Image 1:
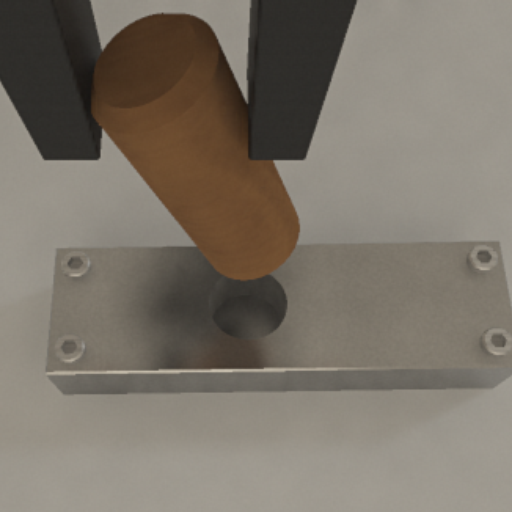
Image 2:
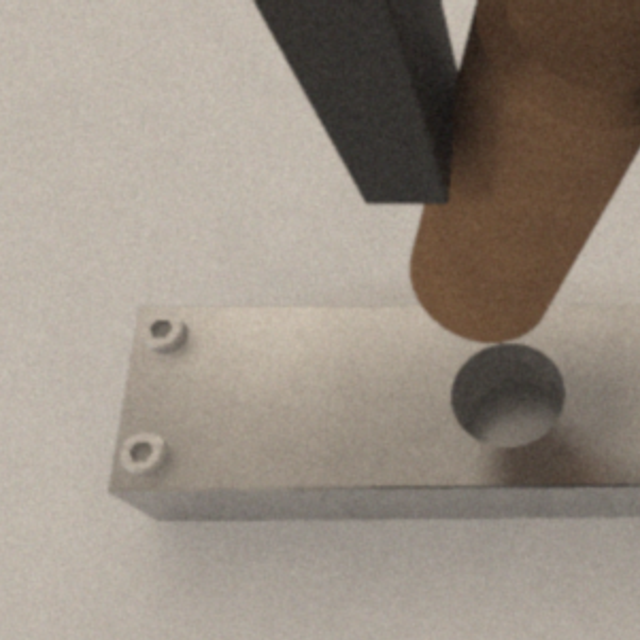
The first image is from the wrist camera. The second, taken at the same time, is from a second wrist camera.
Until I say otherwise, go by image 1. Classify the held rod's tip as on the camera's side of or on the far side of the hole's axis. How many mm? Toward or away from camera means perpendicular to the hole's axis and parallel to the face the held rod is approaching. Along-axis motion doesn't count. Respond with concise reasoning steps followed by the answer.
Image 1: tip at (254, 240), hole at (248, 303)
Image 2: tip at (478, 286), hole at (508, 394)
Let g be the gap along the axis, d the offset away from image 1's camera, and s the offset to the right in image 1
s ≈ 0.4 mm
In image 1 it looks 11.4 mm out along the axis: 0.42 g + 0.91 d = 11.4
In image 2 it looks 13.9 mm out along the axis: 0.43 g - 0.84 d + 0.33 s = 13.9
Solving: g = 29.7 mm, d = -1.2 mm
Final answer: Camera's side, 1.2 mm
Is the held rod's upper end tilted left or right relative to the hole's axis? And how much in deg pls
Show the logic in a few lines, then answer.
Tip at (254, 240)
30 mm back along its center line: (188, 133)
If it were straight, that would be at (264, 124)
The difference has a component of 75.4 px left
At about 7.32 px/mm, that's 75.4 / 7.32 = 10.3 mm
Its upper end leans asin(10.3 / 30) = 20° that way, so its tip points right
Final answer: Left, 20°
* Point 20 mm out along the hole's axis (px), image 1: (251, 260)
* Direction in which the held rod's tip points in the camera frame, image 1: [0.35, 0.31, 0.88]
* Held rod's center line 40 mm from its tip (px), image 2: (575, 51)
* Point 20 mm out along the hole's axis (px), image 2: (490, 331)
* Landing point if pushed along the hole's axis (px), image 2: (506, 387)
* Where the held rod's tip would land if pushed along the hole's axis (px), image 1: (249, 308)
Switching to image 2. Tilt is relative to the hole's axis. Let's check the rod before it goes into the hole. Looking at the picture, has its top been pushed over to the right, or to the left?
Right
